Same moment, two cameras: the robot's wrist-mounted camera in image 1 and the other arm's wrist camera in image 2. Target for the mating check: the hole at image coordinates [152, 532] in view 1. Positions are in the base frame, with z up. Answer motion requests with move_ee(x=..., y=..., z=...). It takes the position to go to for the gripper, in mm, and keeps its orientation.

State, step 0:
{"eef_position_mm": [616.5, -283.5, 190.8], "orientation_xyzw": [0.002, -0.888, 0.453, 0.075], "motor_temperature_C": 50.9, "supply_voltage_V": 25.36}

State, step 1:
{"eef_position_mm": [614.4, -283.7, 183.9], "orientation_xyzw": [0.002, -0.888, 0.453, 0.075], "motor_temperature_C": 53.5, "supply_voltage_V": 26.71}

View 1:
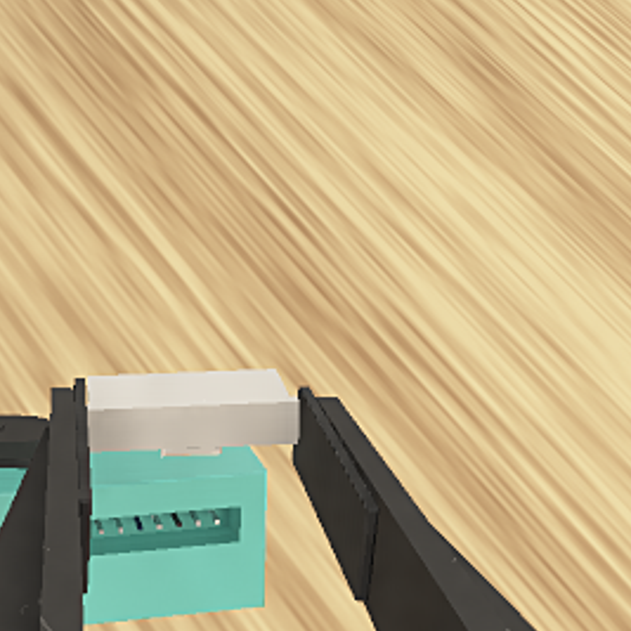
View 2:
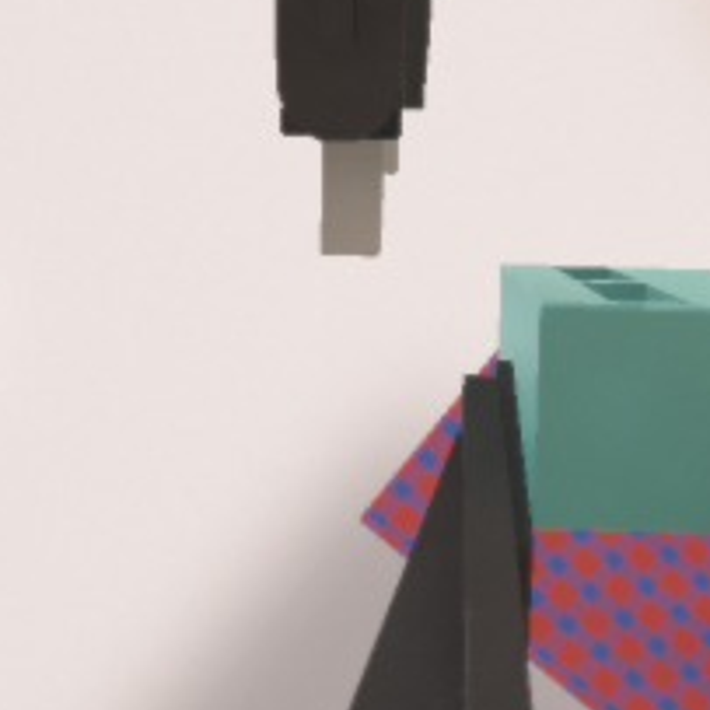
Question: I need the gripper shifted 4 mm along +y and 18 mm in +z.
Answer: move_ee(x=614.4, y=-279.7, z=201.9)
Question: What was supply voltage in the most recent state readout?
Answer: 26.71 V
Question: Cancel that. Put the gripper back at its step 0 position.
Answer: move_ee(x=616.5, y=-283.5, z=190.8)
